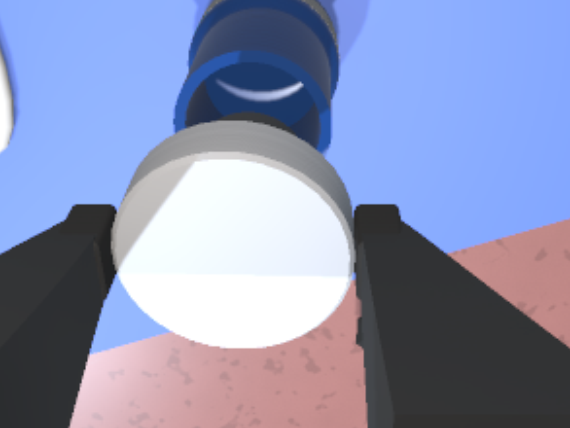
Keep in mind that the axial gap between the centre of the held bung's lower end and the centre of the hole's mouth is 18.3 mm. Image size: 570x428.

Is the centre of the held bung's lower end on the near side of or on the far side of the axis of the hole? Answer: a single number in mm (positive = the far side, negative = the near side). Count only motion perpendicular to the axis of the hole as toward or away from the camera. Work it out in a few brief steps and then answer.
Leading end at (251, 162), hole at (253, 128)
Gap along the axis ≈ 18.3 mm
Pushed straight in, it lands at (256, 132)
Its miss has a component of 3.2 px to the far side
Scale that way ≈ 3.62 px/mm
Offset = 3.2 / 3.62 = 0.9 mm
Answer: 0.9

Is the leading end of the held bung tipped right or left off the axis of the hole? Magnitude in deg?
0°

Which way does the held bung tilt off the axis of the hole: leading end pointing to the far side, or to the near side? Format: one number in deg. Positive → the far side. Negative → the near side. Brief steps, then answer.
Leading end at (251, 162)
30 mm back along its center line: (237, 234)
If it were straight, that would be at (240, 226)
The difference has a component of 8.6 px to the far side
At about 4.22 px/mm, that's 8.6 / 4.22 = 2.0 mm
Its rear end leans asin(2.0 / 30) = 4° that way, so its leading end points to the near side
Answer: -4
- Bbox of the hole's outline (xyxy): [185, 62, 320, 188]
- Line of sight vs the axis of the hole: 23°
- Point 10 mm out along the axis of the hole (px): (250, 144)
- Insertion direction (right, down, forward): [0.00, -0.52, 0.85]
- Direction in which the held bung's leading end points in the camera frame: [0.02, -0.58, 0.82]
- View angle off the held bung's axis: 30°
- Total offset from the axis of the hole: 1.3 mm
